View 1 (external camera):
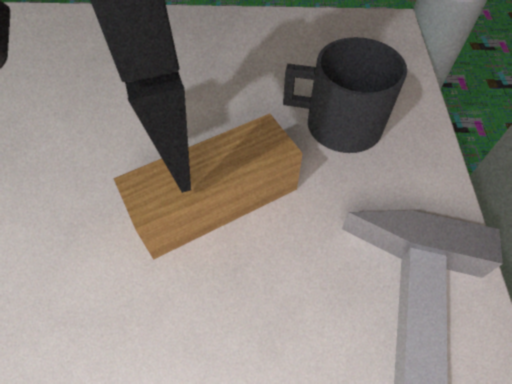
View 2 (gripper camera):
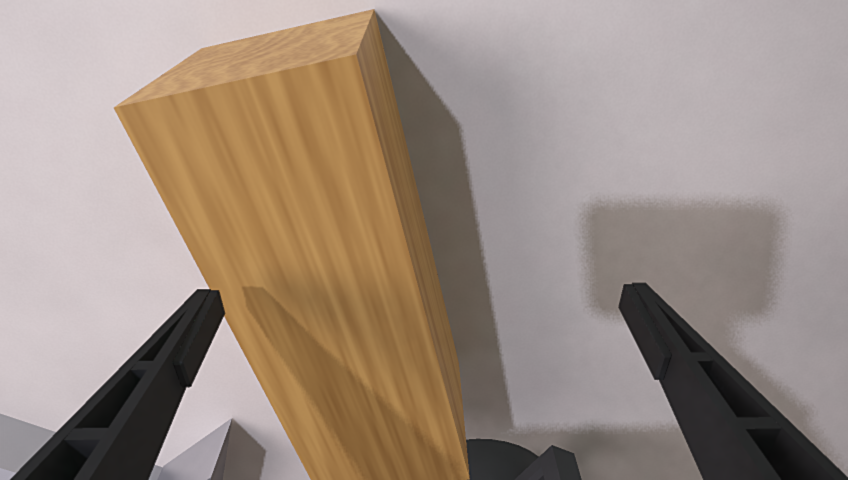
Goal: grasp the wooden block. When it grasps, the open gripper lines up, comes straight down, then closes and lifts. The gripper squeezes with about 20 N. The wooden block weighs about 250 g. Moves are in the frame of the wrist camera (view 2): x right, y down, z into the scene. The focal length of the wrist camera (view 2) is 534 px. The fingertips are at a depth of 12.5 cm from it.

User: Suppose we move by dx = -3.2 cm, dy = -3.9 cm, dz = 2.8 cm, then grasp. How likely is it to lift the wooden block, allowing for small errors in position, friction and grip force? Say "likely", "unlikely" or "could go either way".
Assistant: likely
